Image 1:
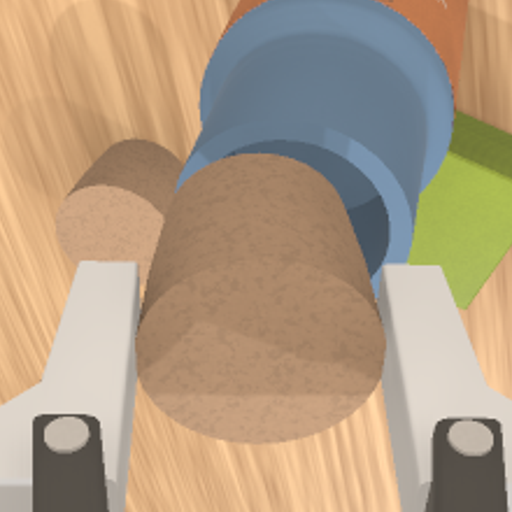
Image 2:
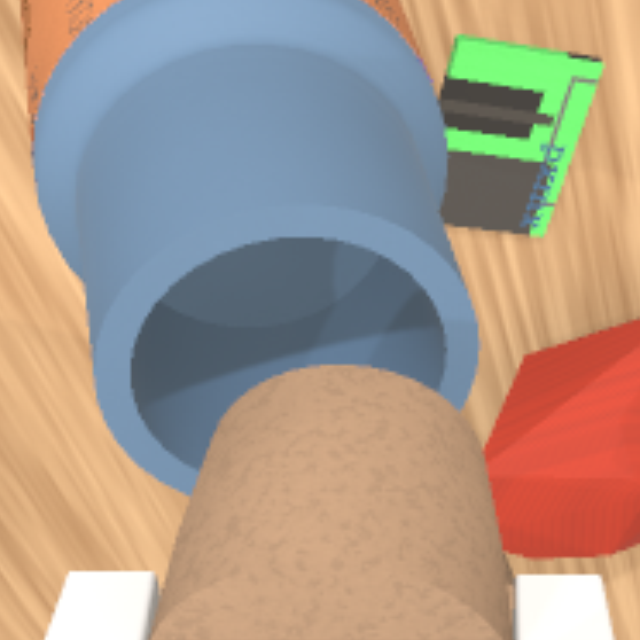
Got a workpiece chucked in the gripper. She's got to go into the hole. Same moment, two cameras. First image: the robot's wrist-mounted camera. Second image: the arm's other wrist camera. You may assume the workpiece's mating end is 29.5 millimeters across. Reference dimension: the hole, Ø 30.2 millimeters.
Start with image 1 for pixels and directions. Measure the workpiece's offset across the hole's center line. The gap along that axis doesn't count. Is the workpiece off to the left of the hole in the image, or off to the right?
It's off to the left.
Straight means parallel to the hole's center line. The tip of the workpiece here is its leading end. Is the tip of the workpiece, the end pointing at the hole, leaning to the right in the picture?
No
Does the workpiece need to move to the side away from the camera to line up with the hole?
Yes
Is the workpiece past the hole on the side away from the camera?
No
